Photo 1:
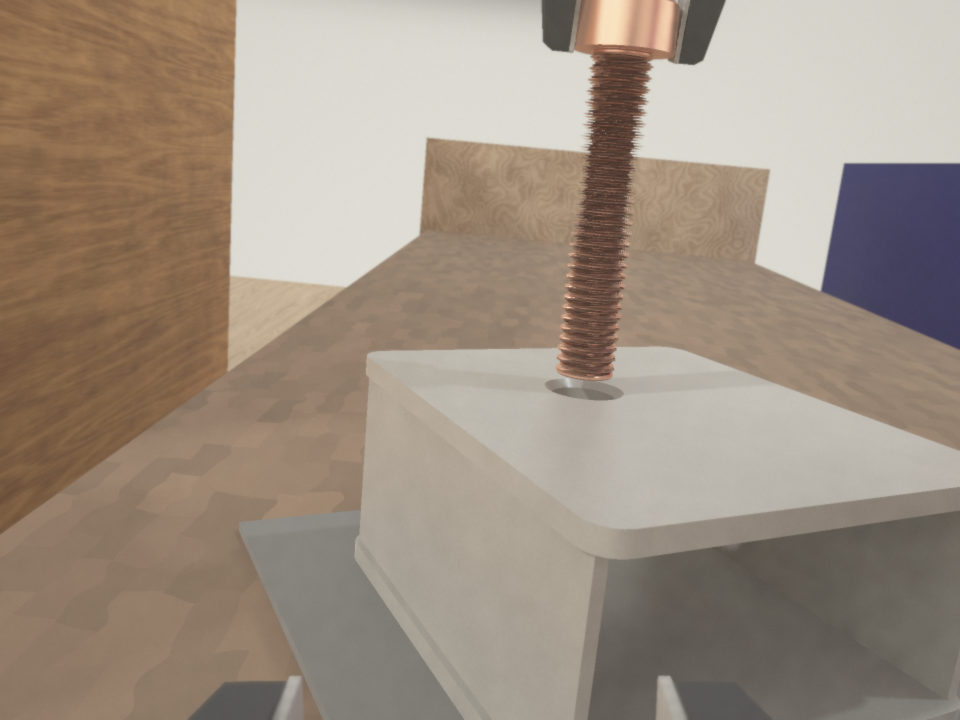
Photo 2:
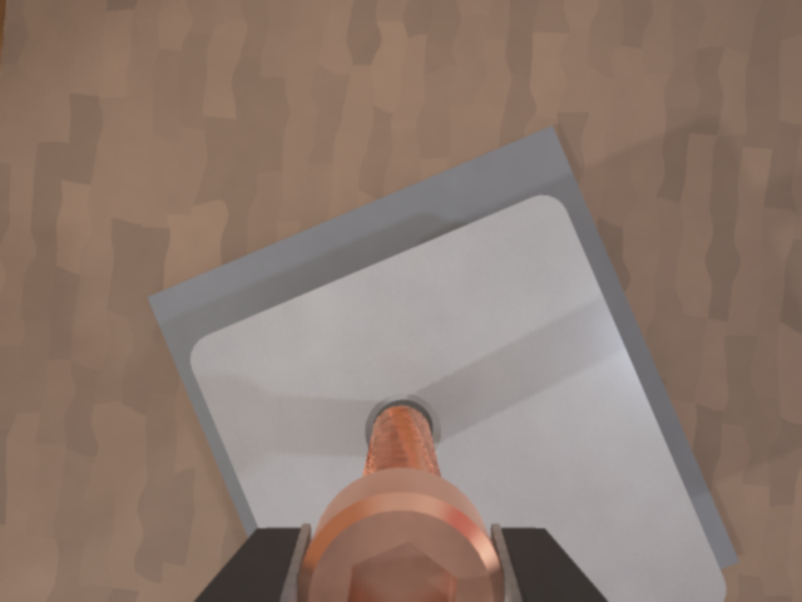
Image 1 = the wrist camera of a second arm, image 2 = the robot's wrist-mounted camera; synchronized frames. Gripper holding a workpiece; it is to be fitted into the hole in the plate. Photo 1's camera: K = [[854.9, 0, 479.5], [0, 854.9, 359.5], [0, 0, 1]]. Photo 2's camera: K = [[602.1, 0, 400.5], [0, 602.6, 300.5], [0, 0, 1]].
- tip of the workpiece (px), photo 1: [584, 373]
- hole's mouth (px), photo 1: [584, 389]
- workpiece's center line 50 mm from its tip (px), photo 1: [607, 183]
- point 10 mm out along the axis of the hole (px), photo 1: [588, 352]
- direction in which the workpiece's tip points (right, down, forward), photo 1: [-0.09, 0.97, 0.23]
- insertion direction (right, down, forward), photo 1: [-0.09, 0.97, 0.23]
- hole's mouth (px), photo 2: [403, 431]
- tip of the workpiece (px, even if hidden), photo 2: [401, 433]
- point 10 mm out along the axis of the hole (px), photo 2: [403, 439]
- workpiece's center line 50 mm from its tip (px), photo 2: [401, 488]
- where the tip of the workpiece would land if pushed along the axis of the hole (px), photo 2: [401, 430]
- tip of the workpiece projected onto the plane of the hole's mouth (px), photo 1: [582, 388]
